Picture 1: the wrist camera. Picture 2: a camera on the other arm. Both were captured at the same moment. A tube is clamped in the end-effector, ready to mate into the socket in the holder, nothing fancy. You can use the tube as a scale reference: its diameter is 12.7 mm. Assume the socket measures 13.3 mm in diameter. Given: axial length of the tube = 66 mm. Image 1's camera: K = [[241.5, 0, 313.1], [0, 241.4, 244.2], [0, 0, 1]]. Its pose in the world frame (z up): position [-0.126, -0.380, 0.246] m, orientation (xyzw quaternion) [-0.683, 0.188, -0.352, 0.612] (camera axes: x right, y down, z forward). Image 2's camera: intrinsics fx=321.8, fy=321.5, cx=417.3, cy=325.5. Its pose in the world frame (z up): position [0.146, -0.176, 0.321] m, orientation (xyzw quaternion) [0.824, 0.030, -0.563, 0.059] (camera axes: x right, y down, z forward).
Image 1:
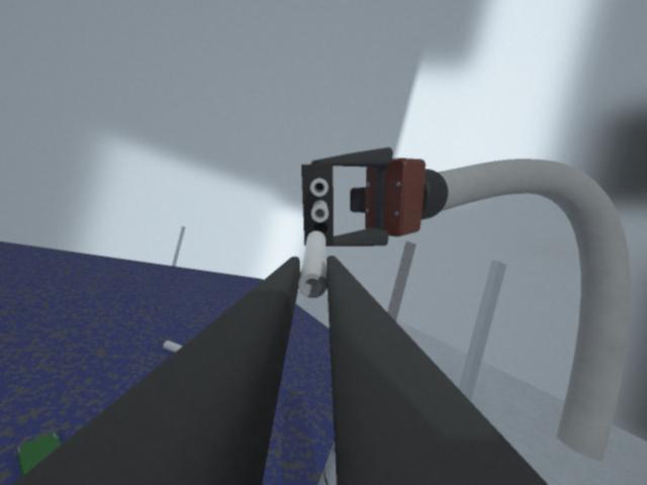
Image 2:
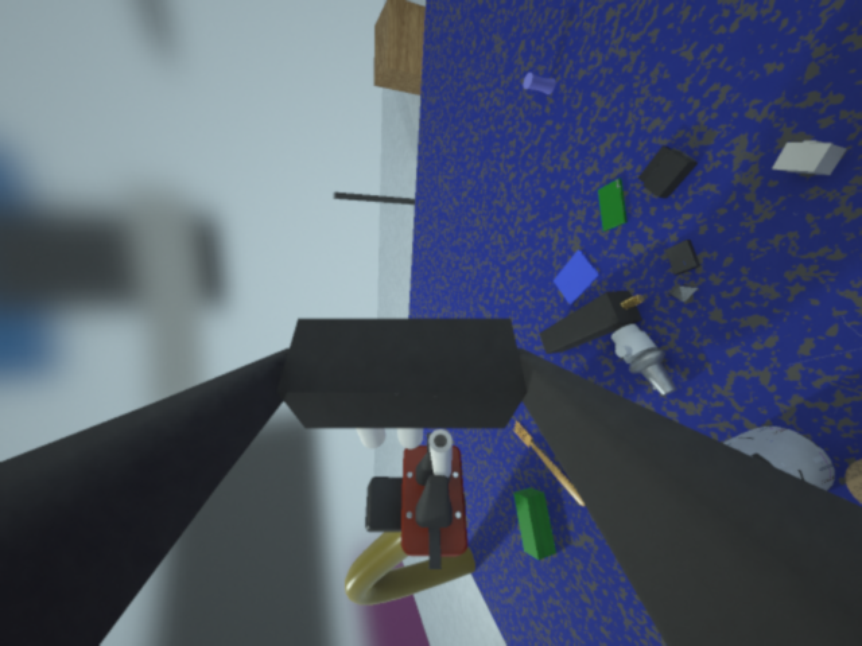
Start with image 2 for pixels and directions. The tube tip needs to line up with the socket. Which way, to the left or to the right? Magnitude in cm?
right, 0.3 cm
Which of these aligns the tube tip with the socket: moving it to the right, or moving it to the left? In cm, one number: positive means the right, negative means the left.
0.3
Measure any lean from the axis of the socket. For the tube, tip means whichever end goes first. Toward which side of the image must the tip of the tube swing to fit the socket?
Right
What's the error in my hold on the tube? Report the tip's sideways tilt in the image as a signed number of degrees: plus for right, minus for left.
-4°
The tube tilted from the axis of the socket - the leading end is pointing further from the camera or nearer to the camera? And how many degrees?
nearer, 1 degree
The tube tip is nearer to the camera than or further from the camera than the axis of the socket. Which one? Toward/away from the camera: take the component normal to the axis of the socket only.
further
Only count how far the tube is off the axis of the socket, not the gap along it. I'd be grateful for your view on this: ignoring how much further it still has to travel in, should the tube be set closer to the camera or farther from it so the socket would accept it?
closer
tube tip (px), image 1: (316, 240)
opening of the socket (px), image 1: (320, 228)
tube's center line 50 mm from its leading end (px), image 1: (313, 270)
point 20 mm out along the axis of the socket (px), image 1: (320, 232)
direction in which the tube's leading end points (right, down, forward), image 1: [0.04, -0.32, 0.95]
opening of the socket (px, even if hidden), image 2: (455, 399)
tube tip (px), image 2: (440, 440)
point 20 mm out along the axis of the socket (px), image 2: (451, 418)
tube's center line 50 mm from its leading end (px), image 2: (442, 464)
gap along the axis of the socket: 5.9 cm
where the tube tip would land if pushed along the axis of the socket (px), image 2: (448, 393)
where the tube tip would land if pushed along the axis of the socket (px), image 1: (317, 225)
